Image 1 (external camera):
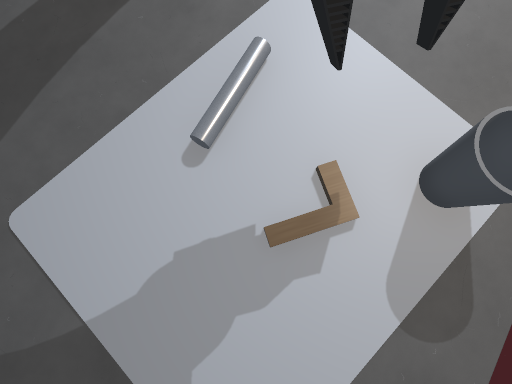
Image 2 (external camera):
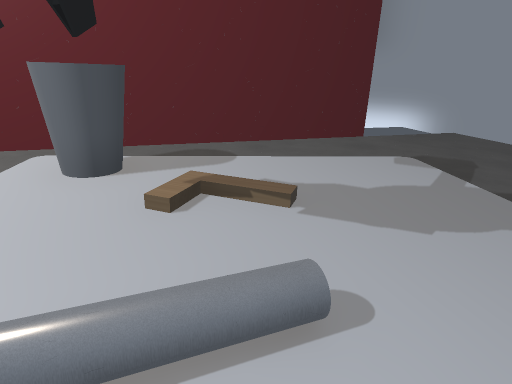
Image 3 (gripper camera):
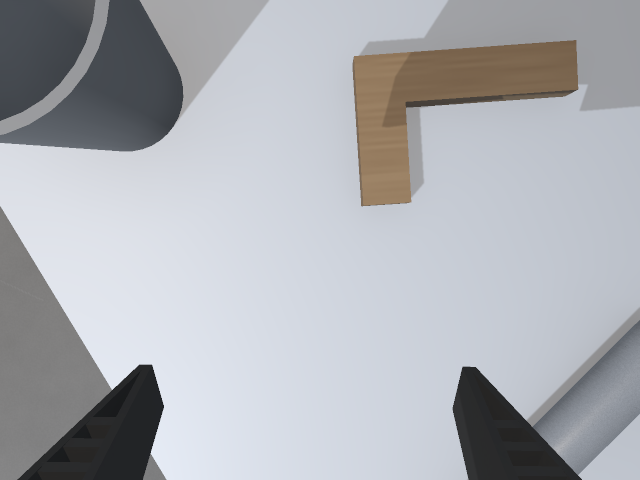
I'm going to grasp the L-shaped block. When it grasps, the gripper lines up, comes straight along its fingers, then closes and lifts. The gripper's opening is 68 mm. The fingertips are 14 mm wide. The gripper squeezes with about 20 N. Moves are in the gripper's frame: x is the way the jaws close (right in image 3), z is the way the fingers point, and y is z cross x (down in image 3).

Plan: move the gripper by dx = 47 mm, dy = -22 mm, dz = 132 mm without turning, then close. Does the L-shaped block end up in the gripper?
Yes

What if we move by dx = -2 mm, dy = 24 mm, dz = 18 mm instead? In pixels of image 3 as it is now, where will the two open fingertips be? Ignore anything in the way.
(185, 391) and (421, 393)

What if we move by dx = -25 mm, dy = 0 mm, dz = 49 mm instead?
(125, 262) and (339, 263)

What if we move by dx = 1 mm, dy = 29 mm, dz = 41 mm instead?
(216, 345) and (417, 346)

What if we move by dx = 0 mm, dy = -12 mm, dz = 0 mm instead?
(147, 347) and (466, 349)
